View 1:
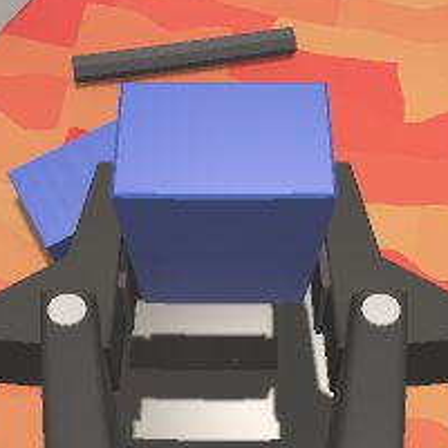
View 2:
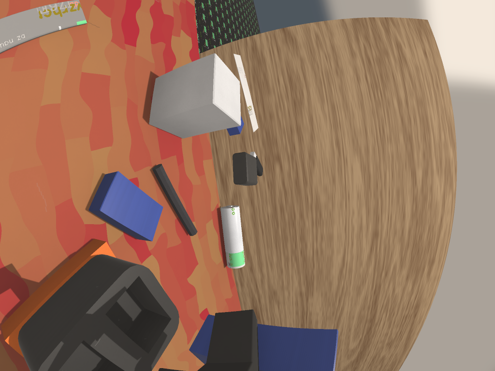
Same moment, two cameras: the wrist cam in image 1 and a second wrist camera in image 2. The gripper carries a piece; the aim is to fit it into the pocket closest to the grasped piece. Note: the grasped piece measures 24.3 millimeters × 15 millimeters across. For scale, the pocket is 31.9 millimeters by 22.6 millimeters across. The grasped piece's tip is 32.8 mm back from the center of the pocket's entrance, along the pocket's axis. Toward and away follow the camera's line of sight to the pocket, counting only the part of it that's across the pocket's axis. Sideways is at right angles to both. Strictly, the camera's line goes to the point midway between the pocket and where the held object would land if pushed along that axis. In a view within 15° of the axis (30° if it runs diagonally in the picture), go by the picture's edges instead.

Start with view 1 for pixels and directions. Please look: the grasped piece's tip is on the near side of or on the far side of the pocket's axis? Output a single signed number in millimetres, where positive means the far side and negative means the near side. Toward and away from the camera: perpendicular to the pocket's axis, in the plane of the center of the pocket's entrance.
0.1
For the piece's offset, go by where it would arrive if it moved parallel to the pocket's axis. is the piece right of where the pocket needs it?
yes
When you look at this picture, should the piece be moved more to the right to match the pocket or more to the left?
left
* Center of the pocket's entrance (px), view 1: [201, 315]
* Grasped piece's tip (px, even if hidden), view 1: [224, 260]
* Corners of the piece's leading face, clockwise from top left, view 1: [151, 220], [296, 220], [300, 301], [147, 301]
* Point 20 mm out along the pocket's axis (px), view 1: [198, 286]
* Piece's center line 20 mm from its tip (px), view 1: [224, 213]
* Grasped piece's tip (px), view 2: [210, 346]
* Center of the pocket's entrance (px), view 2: [142, 317]
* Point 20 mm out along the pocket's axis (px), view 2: [177, 332]
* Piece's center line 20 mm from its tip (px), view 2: [264, 358]
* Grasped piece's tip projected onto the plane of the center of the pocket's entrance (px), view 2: [148, 322]
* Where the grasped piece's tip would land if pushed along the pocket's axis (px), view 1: [224, 314]
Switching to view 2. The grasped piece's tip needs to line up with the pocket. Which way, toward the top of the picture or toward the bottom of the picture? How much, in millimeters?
1.0 mm up
